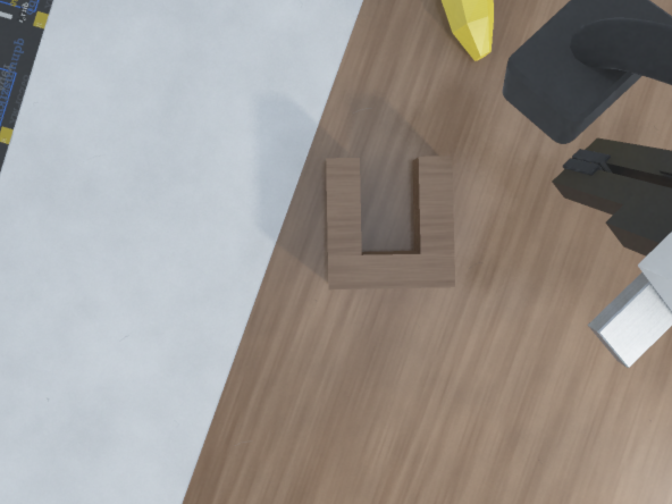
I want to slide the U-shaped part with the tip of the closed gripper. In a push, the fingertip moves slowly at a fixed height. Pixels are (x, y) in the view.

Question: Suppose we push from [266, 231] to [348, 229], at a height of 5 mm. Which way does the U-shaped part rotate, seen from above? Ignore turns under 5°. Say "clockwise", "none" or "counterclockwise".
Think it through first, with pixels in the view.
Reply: In the view, it goes mostly right.
The center of mass is at [388, 230].
The push's line passes through the center of mass.
Pushing right, through the center of mass, slides it with almost no turn.
Answer: none
